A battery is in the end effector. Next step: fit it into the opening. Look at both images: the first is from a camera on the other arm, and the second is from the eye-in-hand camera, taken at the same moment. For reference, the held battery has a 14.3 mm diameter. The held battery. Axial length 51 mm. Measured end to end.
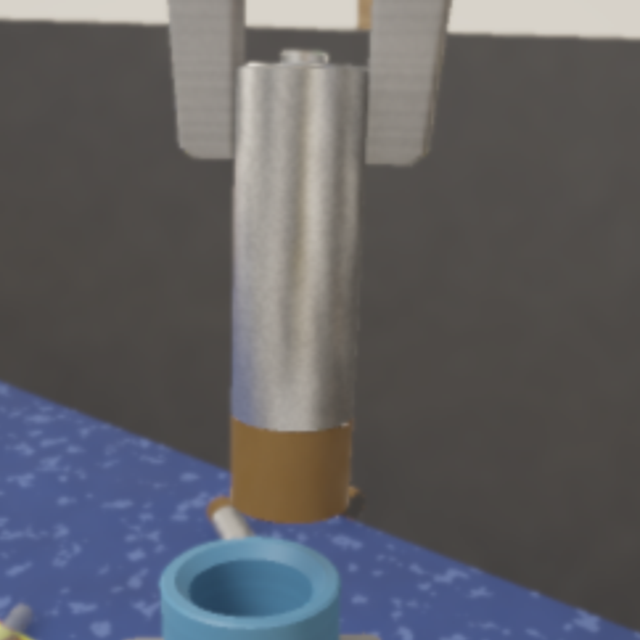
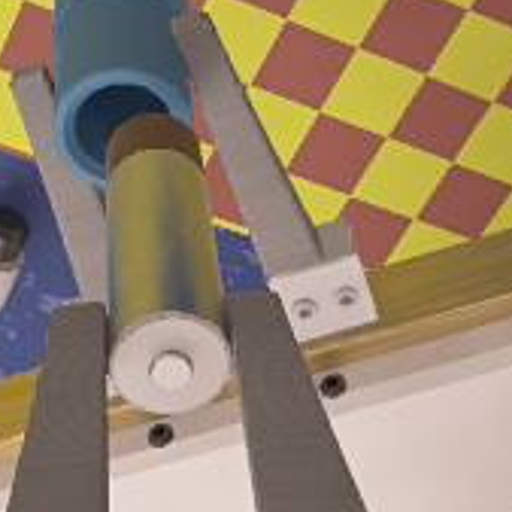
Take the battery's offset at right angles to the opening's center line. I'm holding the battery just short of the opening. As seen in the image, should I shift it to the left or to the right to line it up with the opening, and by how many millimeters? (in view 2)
To the left, 5 mm

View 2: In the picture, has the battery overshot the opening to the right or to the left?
It has overshot to the right.

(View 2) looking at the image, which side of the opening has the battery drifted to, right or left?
right

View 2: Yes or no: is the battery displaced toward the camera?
Yes

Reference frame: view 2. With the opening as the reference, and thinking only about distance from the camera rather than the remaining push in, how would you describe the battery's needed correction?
Further from the camera

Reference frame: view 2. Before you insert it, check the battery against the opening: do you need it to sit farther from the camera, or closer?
Farther

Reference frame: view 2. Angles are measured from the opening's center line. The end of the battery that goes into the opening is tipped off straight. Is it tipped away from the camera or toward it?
away

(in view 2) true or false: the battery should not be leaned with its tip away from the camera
true
